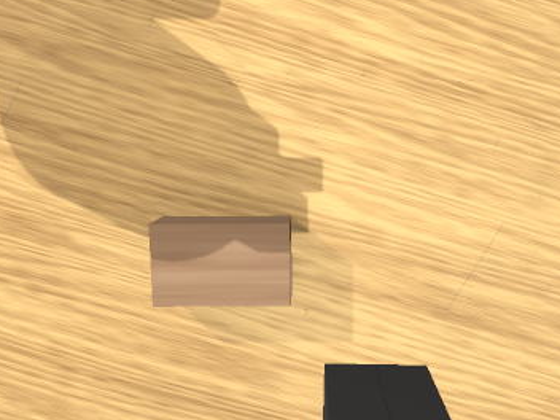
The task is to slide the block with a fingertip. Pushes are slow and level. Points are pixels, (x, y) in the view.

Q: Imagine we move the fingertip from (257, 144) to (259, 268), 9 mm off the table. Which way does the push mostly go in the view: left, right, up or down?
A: down

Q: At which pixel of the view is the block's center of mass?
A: (224, 259)

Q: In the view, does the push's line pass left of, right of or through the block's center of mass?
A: Right of it

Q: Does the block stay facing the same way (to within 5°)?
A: No.
